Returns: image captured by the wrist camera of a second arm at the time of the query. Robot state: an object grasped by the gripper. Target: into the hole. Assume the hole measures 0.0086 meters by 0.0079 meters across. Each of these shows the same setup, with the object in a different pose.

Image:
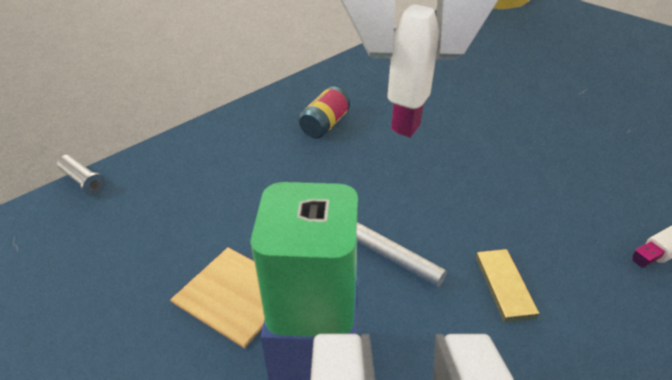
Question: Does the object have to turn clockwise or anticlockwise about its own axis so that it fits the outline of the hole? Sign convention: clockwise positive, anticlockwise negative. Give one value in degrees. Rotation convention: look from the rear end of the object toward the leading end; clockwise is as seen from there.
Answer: -25
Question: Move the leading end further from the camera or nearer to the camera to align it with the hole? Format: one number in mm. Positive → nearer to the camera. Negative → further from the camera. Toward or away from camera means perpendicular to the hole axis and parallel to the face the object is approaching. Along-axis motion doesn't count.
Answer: 18
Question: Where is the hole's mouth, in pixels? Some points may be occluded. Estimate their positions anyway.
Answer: [313, 209]
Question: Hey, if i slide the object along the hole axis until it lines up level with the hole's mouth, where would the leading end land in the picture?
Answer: [400, 175]

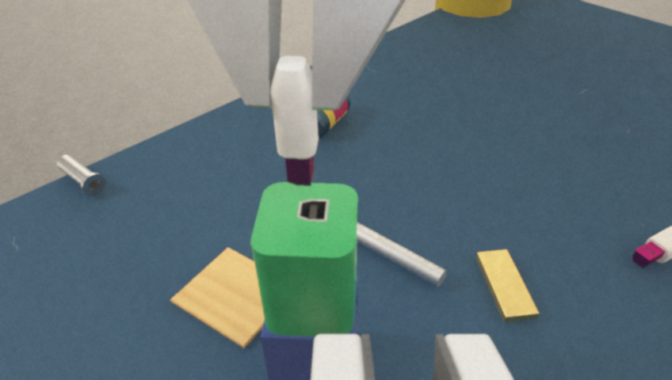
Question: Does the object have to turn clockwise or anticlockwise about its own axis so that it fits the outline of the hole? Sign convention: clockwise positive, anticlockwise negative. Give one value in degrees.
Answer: -1
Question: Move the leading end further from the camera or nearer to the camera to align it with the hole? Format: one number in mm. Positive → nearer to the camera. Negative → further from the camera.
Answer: 1
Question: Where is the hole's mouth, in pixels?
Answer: [313, 209]
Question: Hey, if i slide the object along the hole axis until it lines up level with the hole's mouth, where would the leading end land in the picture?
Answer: [303, 207]
